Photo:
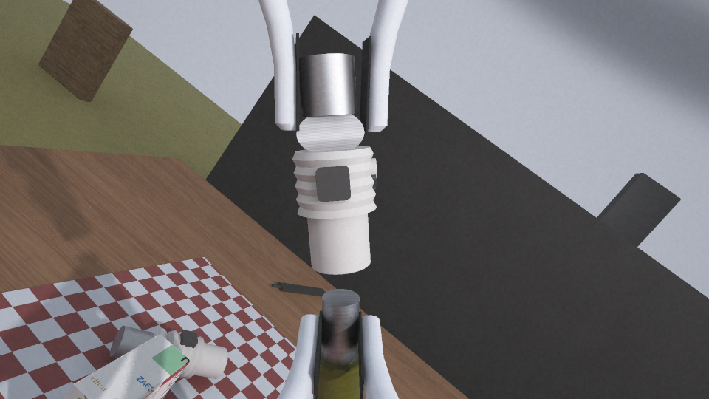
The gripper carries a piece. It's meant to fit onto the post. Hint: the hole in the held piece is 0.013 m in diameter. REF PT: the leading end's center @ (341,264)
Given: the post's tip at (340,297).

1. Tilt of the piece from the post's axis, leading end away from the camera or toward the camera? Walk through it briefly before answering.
If it were straight, the piece would be seen about 68° from end-on
It's seen about 70° from end-on
Its rear end leans 70 - 68 = 2° away from the camera, so its leading end points toward the camera
Answer: toward
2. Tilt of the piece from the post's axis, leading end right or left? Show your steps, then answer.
Leading end at (341,264)
50 mm back along its center line: (329,110)
If it were straight, that would be at (344,110)
The difference has a component of 15.0 px left
At about 3.25 px/mm, that's 15.0 / 3.25 = 4.6 mm
Its rear end leans asin(4.6 / 50) = 5° that way, so its leading end points right
Answer: right
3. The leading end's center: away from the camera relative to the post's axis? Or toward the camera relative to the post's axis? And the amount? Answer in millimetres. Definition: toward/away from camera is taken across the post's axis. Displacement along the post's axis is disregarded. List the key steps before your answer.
Leading end at (341,264), post at (340,297)
Gap along the axis ≈ 10.2 mm
Pushed straight on, it lands at (340,292)
Its miss has a component of 5.1 px away from the camera
Scale that way ≈ 1.36 px/mm
Offset = 5.1 / 1.36 = 3.7 mm
Answer: 3.7 mm away
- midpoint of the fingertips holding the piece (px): (331,130)
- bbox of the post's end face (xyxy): [322, 288, 359, 306]
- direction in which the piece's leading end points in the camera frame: [0.07, 0.98, 0.19]
